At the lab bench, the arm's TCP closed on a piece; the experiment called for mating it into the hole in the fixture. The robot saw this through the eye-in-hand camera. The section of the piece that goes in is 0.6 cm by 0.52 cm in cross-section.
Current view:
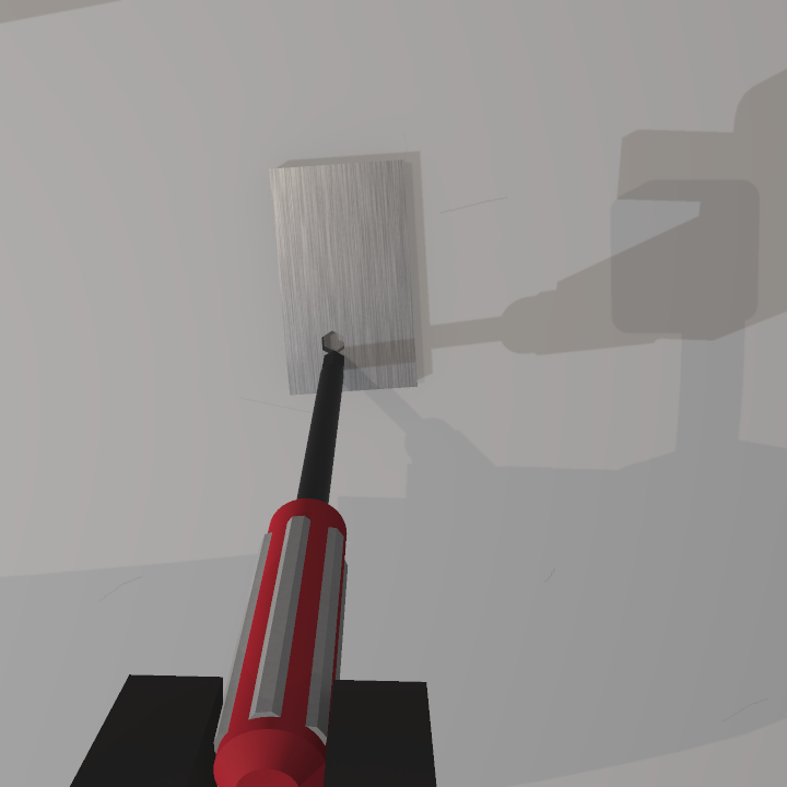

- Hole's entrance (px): (333, 343)
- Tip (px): (334, 360)
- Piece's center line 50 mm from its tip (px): (321, 445)
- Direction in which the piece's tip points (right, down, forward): [0.00, -0.39, 0.92]
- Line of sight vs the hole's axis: 9°
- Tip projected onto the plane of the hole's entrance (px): (334, 360)

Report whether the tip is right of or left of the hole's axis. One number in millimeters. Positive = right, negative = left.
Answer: 0.3

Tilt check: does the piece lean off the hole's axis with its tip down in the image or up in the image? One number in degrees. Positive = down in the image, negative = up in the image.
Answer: -11

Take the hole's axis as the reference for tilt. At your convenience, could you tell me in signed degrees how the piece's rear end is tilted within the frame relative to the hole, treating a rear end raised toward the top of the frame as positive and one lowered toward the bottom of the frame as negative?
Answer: -11°

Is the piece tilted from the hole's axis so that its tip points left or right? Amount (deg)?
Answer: 0°

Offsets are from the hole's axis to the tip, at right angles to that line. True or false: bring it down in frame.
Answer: False

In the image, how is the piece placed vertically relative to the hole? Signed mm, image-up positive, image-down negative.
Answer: -4.5 mm
